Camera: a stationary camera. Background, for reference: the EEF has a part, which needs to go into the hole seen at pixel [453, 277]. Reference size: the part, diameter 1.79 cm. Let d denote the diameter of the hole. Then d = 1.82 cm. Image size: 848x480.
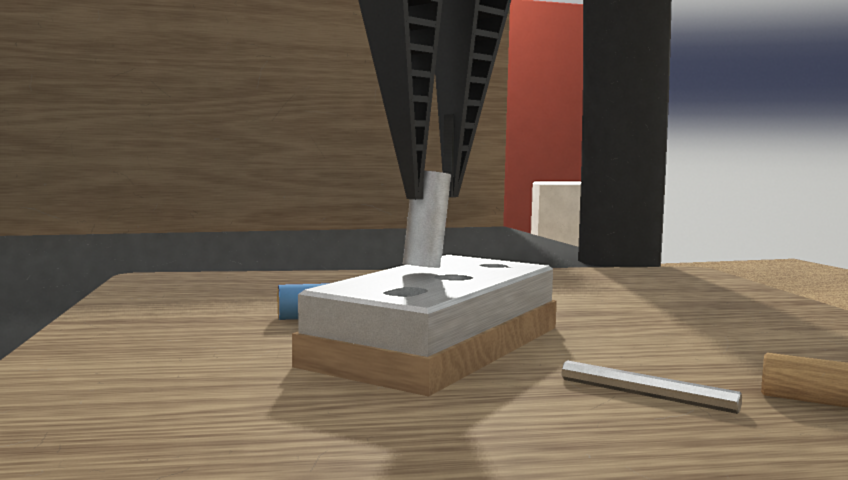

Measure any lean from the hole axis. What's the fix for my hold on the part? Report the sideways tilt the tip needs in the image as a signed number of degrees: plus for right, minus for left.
5°

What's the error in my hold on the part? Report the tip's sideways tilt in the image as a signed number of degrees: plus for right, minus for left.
-5°

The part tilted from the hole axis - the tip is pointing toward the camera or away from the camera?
toward

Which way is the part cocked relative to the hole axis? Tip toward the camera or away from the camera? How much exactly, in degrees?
toward, 6 degrees

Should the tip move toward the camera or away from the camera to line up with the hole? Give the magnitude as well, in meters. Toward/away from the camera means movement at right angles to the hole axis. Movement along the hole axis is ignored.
Hard to tell from this view: probably between 0.0100 m toward and 0.0010 m away. I'd look again from closer, or from another side.

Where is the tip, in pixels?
(421, 266)

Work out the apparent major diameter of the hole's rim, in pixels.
39 px

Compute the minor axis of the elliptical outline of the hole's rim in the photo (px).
7 px

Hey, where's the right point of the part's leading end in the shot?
(440, 268)

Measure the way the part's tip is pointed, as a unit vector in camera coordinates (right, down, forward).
[-0.11, 0.99, 0.02]

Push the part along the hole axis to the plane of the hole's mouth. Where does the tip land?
(421, 273)

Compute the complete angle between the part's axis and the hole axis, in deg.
8 degrees
